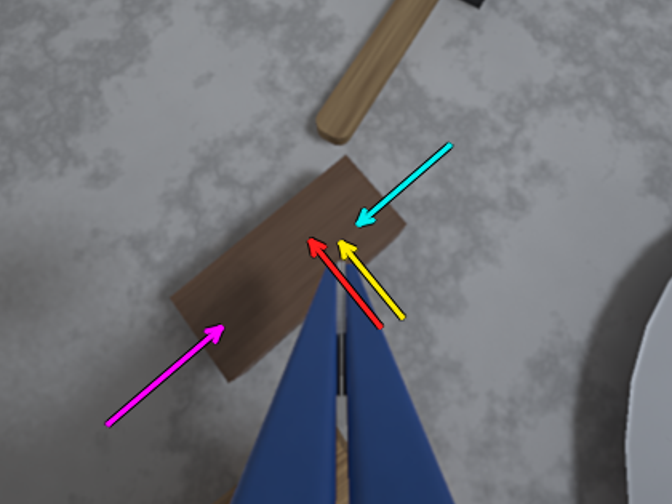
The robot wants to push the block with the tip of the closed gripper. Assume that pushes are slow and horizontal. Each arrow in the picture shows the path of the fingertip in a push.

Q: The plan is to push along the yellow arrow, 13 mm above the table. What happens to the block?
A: It slides, and turns counterclockwise by about 20° (seen from above).
